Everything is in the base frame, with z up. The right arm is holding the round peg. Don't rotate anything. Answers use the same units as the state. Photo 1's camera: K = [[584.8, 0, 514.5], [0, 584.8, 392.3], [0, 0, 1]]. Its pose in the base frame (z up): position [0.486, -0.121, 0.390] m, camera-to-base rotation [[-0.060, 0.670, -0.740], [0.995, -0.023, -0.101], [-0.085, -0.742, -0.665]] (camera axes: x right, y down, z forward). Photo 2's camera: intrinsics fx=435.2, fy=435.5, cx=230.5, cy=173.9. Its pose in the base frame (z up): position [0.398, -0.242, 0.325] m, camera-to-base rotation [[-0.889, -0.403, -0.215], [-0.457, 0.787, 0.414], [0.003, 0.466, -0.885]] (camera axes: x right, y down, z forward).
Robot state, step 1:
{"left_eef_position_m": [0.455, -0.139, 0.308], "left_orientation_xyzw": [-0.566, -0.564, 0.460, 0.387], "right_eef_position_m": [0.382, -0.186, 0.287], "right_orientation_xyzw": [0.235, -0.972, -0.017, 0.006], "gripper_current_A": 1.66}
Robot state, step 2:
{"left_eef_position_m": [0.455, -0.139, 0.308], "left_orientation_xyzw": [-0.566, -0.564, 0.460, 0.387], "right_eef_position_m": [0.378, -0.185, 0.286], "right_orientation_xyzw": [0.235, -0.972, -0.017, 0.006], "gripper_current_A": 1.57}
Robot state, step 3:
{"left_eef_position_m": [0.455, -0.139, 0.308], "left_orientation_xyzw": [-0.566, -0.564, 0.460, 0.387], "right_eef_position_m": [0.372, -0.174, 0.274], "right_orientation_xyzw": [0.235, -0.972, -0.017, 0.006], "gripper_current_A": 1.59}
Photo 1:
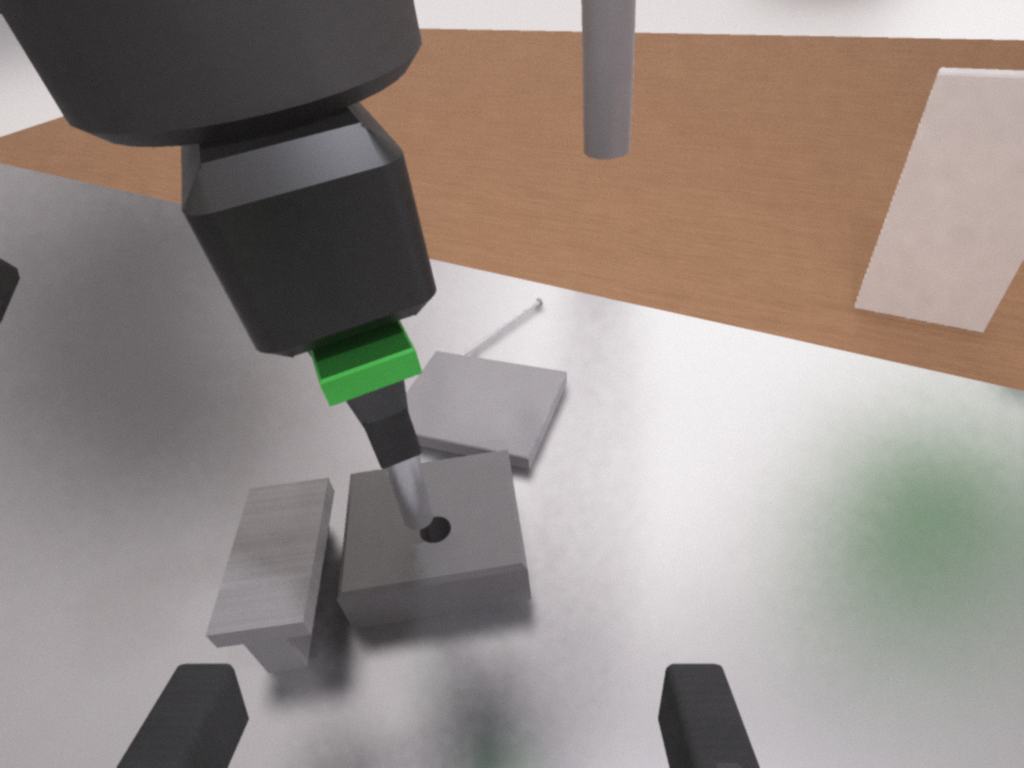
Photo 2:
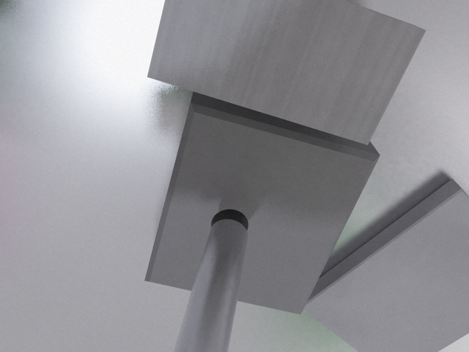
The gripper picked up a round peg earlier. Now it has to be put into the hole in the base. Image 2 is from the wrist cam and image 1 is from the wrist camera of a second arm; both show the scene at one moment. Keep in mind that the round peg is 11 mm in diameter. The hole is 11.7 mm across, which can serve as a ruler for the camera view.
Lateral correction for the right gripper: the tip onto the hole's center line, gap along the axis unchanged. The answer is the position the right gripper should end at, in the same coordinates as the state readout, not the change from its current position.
[0.370, -0.170, 0.274]
